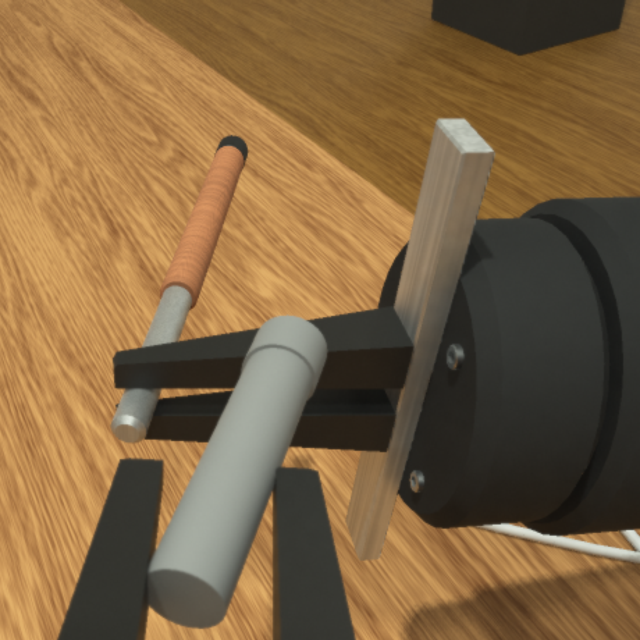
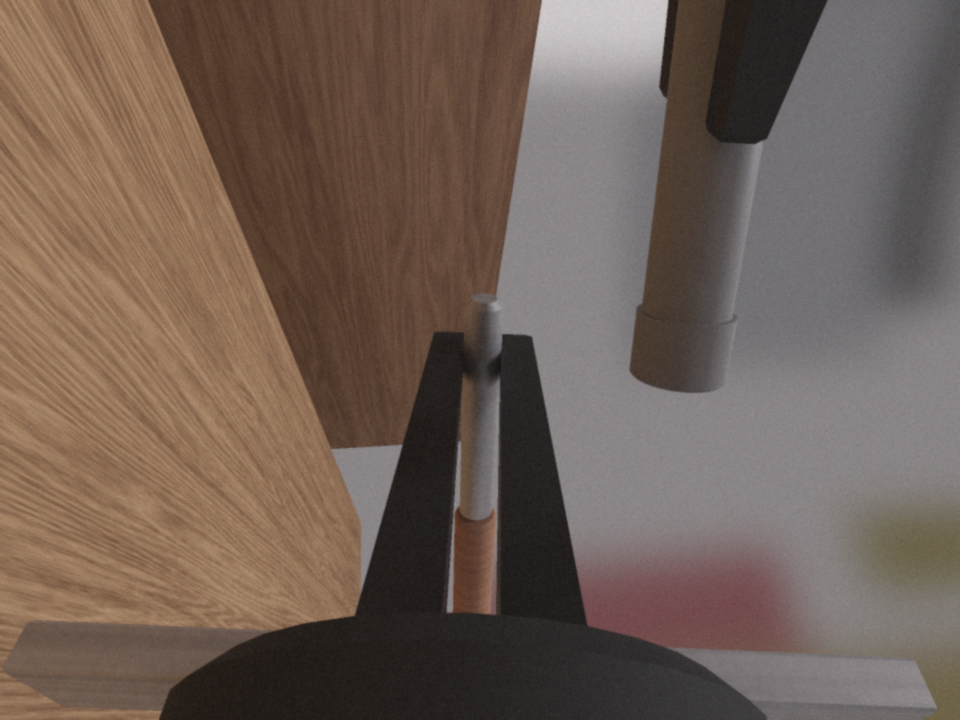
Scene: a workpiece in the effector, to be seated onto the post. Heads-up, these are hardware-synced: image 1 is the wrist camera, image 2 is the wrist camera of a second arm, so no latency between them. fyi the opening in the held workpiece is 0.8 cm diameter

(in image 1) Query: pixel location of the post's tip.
[127, 433]

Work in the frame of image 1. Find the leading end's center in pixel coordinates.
[291, 346]

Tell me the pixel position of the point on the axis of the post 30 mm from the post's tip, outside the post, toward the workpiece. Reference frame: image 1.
[86, 542]

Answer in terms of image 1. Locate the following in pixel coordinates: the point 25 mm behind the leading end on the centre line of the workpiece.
[252, 437]

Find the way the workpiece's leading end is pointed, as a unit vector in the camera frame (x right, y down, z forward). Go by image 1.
[0.30, -0.68, 0.67]

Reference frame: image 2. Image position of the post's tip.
[484, 298]

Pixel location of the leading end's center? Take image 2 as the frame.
[676, 376]

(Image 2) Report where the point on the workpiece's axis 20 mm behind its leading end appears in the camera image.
[698, 229]

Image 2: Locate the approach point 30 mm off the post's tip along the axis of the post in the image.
[491, 126]

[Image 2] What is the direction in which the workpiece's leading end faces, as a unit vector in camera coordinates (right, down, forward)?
[-0.02, 0.94, 0.33]

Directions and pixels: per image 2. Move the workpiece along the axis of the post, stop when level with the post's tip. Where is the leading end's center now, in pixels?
[673, 387]

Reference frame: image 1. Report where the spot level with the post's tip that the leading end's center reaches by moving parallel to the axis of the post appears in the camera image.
[292, 341]

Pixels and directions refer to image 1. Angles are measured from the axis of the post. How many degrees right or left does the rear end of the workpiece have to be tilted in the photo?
8° right.

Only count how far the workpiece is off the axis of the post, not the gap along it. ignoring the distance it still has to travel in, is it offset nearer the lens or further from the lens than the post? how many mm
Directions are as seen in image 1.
nearer the lens, 32.5 mm

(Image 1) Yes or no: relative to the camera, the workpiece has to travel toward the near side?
No

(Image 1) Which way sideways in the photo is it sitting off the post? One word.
right

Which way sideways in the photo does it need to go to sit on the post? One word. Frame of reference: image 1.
left

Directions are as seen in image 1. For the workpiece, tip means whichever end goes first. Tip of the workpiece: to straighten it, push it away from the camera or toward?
Away

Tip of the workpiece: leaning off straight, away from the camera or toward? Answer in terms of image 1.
Toward

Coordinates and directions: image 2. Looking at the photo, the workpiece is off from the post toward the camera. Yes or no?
Yes

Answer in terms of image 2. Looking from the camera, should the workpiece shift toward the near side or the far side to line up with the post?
Far side
